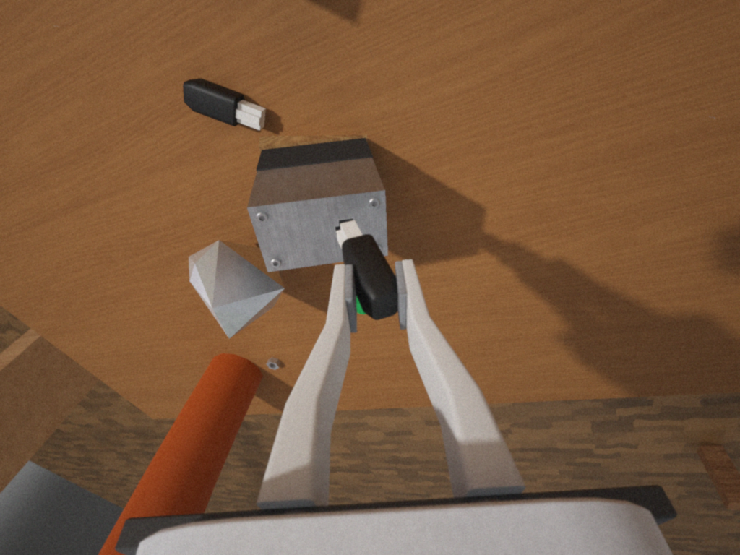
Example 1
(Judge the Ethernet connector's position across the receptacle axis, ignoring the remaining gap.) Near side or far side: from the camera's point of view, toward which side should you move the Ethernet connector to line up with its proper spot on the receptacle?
Far side
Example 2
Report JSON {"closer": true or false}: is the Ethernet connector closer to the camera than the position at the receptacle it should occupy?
{"closer": true}
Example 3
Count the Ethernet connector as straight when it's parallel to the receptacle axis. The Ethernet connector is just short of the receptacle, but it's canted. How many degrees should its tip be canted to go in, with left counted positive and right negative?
-10.2°
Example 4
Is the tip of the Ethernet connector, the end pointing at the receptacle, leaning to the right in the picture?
No
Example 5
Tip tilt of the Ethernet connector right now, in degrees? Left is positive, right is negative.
+10.2°
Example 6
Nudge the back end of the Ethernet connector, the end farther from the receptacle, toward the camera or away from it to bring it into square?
Toward the camera
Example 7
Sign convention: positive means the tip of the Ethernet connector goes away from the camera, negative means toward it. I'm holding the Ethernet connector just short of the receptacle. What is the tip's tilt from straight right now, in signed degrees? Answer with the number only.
-5.3
